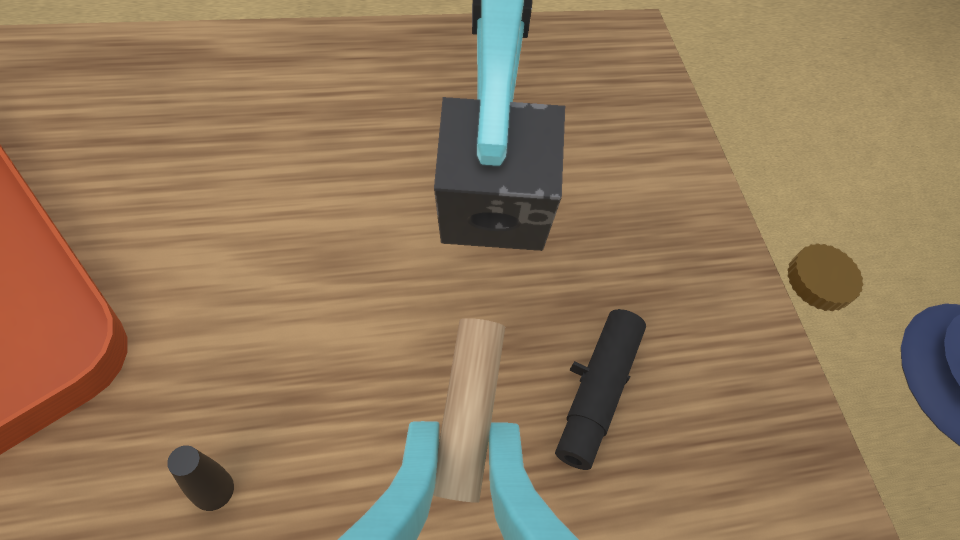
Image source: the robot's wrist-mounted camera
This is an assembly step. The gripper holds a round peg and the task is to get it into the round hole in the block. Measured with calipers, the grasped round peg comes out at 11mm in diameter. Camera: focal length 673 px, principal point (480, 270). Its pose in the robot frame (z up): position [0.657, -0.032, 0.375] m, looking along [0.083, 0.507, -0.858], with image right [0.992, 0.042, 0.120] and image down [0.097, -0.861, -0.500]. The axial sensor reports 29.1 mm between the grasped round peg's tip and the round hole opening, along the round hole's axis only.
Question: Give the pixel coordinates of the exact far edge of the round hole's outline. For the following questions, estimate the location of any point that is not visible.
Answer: (493, 230)
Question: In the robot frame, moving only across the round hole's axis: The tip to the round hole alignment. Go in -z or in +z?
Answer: -z
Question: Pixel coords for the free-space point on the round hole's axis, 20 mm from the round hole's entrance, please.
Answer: (489, 295)
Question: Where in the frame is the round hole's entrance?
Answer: (494, 222)
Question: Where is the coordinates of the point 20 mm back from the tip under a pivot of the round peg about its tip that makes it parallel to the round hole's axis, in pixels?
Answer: (476, 409)
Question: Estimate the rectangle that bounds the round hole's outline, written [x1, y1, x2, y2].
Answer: [469, 213, 518, 230]
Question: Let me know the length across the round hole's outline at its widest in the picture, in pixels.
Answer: 49 px
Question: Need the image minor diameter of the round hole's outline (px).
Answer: 17 px
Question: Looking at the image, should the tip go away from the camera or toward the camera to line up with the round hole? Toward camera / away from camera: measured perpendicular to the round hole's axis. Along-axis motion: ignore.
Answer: away
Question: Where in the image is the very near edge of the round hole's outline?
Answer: (494, 213)
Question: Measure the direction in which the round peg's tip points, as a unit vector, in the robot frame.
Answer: [0.08, 0.96, 0.28]
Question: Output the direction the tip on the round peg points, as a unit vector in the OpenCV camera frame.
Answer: [0.16, -0.96, 0.25]
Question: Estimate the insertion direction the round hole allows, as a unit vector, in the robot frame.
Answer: [0.00, 0.97, 0.25]
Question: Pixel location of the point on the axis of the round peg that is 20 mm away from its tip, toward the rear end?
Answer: (469, 408)
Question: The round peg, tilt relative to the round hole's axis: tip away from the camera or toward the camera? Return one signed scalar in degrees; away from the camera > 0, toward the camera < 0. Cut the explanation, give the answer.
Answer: -1.3
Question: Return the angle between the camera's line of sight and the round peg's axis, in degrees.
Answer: 79.9°
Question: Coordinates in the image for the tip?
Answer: (482, 323)
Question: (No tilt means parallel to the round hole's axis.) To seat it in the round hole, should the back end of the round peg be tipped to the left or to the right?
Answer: right
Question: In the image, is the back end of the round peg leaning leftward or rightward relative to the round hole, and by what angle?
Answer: Leftward, 4.9°
